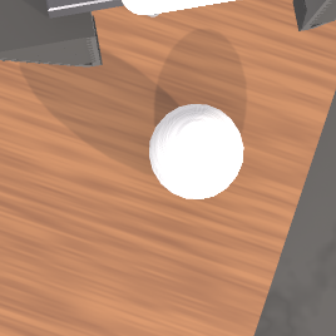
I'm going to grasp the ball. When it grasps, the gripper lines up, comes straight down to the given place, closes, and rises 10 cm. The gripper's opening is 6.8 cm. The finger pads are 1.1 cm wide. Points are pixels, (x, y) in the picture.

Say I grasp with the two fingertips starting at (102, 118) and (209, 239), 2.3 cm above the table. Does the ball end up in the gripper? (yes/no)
no
